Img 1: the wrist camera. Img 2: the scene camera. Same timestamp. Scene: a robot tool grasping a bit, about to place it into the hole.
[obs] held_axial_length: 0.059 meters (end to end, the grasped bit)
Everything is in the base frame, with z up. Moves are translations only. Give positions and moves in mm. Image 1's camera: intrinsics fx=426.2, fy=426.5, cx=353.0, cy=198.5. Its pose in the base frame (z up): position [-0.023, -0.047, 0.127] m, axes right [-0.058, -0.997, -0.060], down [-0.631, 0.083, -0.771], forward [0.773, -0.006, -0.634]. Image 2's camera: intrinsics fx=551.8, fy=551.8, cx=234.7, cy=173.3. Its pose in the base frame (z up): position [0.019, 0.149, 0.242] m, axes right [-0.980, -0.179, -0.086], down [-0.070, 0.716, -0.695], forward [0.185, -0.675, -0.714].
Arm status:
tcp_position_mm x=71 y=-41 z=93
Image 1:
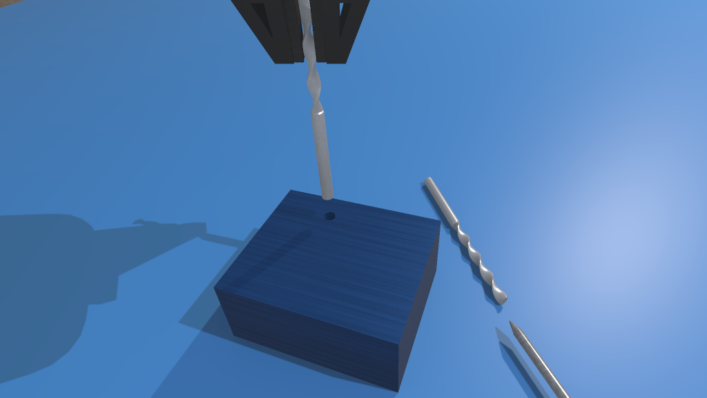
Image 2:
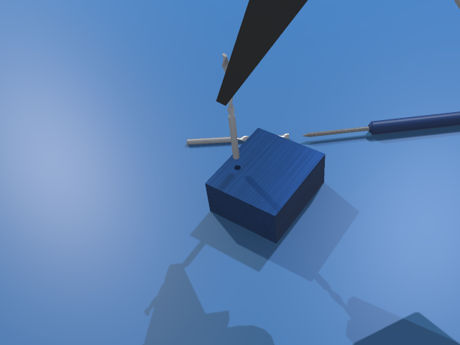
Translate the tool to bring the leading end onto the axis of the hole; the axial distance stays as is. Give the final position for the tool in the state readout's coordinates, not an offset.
x=71 y=-41 z=93

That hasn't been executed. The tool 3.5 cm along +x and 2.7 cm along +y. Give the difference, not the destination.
x=35 y=27 z=0
